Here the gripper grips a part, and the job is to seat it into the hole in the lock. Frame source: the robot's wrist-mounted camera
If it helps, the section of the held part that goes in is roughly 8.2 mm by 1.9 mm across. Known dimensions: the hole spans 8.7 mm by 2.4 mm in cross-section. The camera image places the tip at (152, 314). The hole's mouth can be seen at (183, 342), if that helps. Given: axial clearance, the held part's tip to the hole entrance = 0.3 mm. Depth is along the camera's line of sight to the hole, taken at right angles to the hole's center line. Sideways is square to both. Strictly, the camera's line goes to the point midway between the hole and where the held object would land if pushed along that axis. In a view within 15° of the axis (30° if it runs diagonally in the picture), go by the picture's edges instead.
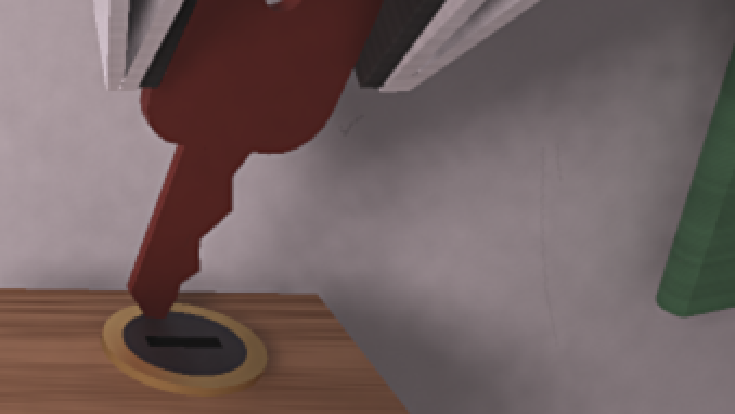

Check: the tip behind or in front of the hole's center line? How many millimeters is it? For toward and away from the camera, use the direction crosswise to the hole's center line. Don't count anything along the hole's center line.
Behind, 5 mm

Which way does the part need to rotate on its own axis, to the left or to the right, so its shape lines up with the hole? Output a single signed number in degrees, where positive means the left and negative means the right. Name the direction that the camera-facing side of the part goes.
2

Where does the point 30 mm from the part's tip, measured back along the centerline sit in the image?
(251, 62)

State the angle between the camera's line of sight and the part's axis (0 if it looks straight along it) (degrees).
63°

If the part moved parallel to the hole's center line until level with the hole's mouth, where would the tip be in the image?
(152, 316)

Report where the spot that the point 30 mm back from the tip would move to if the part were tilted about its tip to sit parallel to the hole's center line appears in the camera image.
(221, 59)

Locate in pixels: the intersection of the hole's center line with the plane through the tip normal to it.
(184, 340)
